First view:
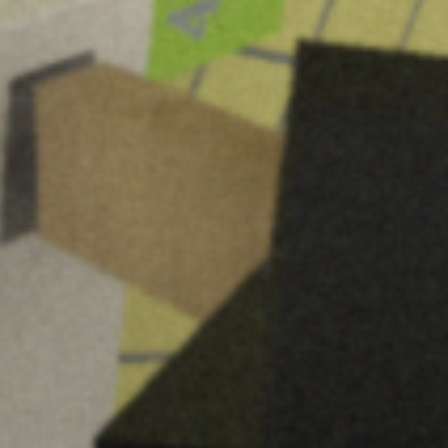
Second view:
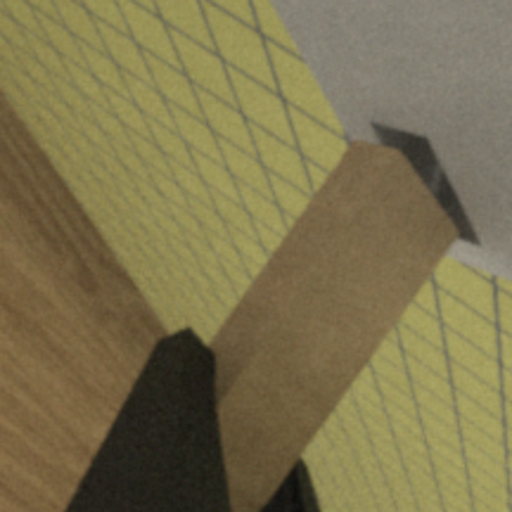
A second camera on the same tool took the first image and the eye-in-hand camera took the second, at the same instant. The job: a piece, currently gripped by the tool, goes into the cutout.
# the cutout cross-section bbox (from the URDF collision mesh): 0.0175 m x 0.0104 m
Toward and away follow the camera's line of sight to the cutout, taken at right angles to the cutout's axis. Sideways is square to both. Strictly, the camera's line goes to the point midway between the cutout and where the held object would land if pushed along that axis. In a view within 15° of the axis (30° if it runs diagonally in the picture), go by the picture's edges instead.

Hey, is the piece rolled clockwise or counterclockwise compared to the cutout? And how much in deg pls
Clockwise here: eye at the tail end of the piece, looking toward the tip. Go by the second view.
0°
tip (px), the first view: (72, 149)
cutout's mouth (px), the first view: (47, 147)
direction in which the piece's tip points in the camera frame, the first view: [-0.75, -0.21, 0.63]

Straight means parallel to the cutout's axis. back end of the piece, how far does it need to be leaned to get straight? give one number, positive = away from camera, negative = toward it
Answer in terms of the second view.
-3°

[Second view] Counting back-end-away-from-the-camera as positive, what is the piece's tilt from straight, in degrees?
3 degrees
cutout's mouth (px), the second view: (427, 185)
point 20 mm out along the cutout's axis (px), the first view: (202, 238)
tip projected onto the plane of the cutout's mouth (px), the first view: (63, 144)

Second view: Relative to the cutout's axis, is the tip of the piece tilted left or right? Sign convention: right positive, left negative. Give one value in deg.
-7
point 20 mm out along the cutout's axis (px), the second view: (316, 307)
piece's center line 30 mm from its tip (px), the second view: (264, 388)
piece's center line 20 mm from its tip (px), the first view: (223, 219)
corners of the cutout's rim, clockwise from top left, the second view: (369, 121), (427, 137), (483, 247), (427, 227)
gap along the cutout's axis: 1.2 mm
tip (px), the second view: (408, 187)
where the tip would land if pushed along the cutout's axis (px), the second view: (415, 179)

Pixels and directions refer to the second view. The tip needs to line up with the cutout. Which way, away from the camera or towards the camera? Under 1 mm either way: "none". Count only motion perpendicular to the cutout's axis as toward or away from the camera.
towards

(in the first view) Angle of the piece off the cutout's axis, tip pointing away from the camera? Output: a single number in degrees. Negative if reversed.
6

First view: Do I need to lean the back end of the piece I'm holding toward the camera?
No.
